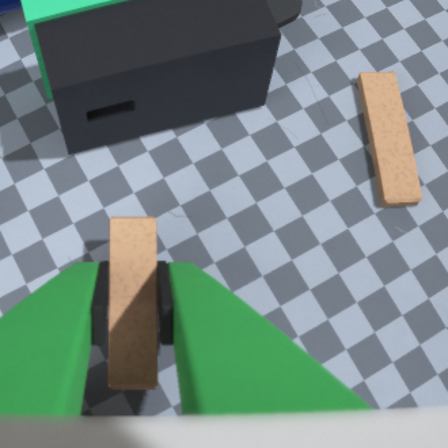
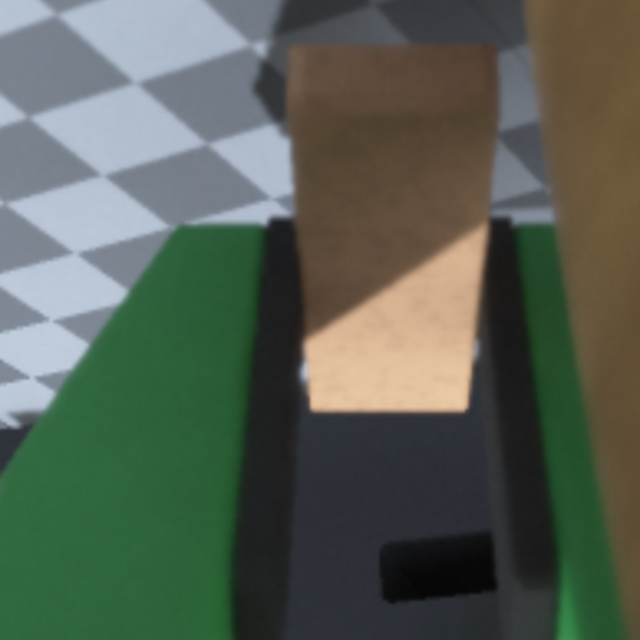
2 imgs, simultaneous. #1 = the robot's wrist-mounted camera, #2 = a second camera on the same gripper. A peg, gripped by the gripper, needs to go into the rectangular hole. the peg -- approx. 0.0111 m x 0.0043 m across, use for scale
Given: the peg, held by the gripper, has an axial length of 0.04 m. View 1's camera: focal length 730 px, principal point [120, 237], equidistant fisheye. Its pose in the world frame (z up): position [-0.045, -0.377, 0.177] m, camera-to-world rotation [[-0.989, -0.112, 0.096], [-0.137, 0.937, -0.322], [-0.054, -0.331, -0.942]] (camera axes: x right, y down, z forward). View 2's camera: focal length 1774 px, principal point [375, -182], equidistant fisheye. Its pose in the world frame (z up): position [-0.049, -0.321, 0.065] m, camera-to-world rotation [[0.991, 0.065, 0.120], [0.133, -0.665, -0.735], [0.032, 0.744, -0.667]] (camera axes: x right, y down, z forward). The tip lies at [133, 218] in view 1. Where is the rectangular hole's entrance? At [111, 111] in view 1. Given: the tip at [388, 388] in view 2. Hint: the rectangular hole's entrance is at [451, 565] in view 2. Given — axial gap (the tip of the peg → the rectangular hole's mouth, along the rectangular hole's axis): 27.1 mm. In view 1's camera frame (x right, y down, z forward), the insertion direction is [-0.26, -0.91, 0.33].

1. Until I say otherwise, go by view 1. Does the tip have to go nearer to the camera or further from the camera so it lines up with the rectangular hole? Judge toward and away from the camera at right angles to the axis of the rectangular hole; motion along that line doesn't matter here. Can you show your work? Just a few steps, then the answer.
View 1: tip at [133, 218], rectangular hole at [111, 111]
View 2: tip at [388, 388], rectangular hole at [451, 565]
Let g be the gap along the axis, d the offset away from view 1's camera, and s the offset to the right in view 1
s ≈ -2.3 mm
In view 1 it looks 26.0 mm out along the axis: 0.87 g + 0.49 d = 26.0
In view 2 it looks 12.8 mm out along the axis: 0.36 g + 0.81 d + 0.45 s = 12.8
Solving: g = 27.0 mm, d = 5.1 mm
Answer: nearer
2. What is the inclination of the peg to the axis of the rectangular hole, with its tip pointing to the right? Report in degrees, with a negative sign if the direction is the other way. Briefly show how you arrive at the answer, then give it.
Tip at [133, 218]
30 mm back along its center line: [133, 342]
If it were straight, that would be at [167, 337]
The difference has a component of 34.5 px to the left
At about 4.41 px/mm, that's 34.5 / 4.41 = 7.8 mm
Its back end leans asin(7.8 / 30) = 15° that way, so its tip points to the right
Answer: 15
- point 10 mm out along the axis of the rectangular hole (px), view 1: [121, 145]
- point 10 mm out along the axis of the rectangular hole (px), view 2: [423, 529]
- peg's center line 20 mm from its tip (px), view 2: [390, 256]
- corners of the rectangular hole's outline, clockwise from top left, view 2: [378, 542], [522, 524], [527, 587], [381, 604]
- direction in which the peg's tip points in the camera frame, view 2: [0.00, 0.67, 0.74]
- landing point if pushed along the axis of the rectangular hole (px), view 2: [471, 506]
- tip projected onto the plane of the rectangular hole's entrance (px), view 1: [105, 122]
